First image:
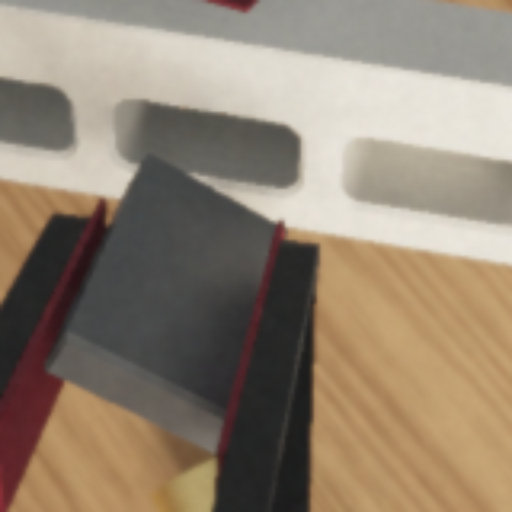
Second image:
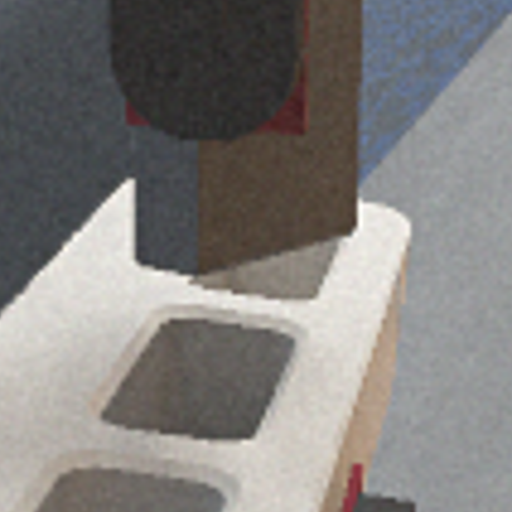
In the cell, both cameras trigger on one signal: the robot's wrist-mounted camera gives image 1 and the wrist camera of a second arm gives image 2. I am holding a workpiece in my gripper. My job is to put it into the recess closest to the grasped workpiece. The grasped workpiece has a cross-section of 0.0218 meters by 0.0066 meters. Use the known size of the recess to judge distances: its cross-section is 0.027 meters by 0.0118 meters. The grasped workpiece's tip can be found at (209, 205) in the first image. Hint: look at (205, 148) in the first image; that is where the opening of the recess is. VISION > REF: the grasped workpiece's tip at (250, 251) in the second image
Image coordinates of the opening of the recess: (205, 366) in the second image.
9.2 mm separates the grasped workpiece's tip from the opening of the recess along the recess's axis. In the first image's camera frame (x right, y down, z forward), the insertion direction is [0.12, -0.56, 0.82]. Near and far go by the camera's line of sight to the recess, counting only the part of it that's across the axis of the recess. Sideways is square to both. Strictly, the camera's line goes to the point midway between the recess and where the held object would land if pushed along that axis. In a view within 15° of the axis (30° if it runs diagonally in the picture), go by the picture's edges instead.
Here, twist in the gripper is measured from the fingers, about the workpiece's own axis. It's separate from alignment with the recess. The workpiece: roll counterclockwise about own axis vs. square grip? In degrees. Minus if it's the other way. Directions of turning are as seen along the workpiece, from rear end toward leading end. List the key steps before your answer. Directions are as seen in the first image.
Across its leading end, its midline runs from (142, 168) to (274, 240)
Square in the fingers, that would run from (133, 196) to (284, 213)
So it's rolled about 27° clockwise
Final answer: -27
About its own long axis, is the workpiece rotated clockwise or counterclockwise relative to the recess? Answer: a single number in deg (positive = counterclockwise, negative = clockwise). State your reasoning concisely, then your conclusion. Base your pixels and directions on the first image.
Across its leading end, its midline runs from (142, 168) to (274, 240)
Matched to the recess, that would run from (133, 196) to (284, 213)
So it's rolled about 27° clockwise
Final answer: -27
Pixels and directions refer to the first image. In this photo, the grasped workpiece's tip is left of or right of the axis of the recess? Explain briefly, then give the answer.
Leading end at (209, 205), recess at (205, 148)
Gap along the axis ≈ 9.2 mm
Pushed straight in, it lands at (227, 164)
Its miss has a component of 27.1 px right
Scale that way ≈ 7.12 px/mm
Offset = 27.1 / 7.12 = 3.8 mm
Final answer: right
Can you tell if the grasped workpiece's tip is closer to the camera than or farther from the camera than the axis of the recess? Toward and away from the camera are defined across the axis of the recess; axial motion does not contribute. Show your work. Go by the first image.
The first image: leading end at (209, 205), recess at (205, 148)
The second image: leading end at (250, 251), recess at (205, 366)
Let g be the gap along the axis, d the offset away from the first image's camera, and s the offset to the right in the first image
s ≈ 3.8 mm
In the first image it looks 6.7 mm out along the axis: 0.65 g + 0.76 d - 0.01 s = 6.7
In the second image it looks 9.6 mm out along the axis: 0.93 g - 0.17 d + 0.32 s = 9.6
Solving: g = 9.2 mm, d = 1.0 mm
Final answer: farther
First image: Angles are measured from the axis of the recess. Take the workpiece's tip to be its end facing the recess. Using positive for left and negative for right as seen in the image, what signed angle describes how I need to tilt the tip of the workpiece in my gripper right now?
-3°
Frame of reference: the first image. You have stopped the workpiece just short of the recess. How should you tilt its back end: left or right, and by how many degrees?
Left, 3°
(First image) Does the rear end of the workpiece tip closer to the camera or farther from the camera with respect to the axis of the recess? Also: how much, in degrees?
closer, 7°
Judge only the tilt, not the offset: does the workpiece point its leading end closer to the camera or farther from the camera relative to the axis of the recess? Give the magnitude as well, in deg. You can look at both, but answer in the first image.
farther, 7°
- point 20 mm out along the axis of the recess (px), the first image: (161, 240)
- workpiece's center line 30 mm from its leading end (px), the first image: (157, 351)
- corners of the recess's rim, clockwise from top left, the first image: (110, 99), (300, 130), (296, 195), (113, 165)
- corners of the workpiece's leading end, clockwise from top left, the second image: (140, 267), (296, 226), (350, 235), (197, 278)
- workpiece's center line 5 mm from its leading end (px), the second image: (251, 189)
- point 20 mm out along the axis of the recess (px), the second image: (227, 125)
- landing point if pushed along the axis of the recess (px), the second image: (239, 357)
